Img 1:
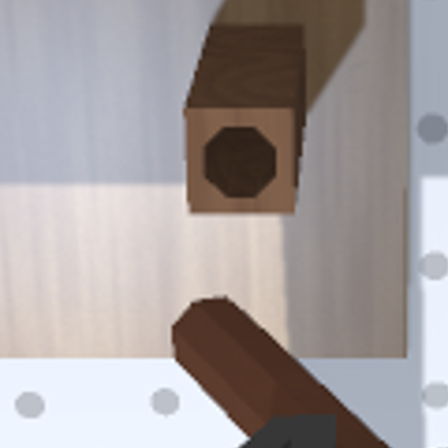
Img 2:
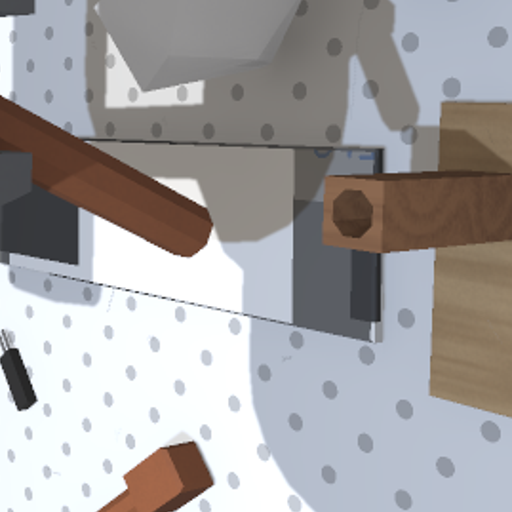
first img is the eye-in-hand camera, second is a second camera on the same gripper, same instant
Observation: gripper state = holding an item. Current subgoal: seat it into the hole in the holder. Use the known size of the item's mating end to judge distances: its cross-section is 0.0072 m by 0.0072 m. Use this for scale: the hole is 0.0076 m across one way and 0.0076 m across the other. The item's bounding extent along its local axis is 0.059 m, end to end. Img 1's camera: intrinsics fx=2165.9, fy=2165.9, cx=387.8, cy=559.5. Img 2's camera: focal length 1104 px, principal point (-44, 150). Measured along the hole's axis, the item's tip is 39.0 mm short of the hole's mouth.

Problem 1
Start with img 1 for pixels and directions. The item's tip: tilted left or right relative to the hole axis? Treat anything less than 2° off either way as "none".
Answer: Left

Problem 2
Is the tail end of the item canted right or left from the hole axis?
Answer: Right

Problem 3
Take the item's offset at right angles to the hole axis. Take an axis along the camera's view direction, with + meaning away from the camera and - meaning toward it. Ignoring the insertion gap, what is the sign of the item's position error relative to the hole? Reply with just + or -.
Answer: +

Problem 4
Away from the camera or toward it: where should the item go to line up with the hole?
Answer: Toward it

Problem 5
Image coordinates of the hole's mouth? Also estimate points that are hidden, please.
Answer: (239, 161)

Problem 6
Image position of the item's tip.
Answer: (211, 336)

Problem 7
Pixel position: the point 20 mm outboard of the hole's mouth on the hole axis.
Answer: (226, 222)

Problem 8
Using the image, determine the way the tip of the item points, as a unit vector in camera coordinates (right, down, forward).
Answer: [-0.40, -0.42, 0.81]

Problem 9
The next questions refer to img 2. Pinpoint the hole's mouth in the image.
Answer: (352, 213)

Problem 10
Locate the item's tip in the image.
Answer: (190, 232)

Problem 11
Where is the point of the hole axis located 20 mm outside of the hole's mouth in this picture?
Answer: (264, 219)

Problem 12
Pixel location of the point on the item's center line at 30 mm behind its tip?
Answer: (29, 147)

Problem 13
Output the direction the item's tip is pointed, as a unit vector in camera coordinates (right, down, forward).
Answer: [0.77, 0.39, 0.51]

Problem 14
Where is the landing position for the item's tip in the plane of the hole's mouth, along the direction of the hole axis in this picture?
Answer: (375, 218)

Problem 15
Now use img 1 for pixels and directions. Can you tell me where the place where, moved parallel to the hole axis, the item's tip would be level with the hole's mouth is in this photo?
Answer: (237, 201)

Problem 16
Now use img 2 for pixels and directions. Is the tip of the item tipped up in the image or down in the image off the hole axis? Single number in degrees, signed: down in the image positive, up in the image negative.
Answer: 23

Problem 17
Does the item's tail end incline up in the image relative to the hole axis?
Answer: Yes
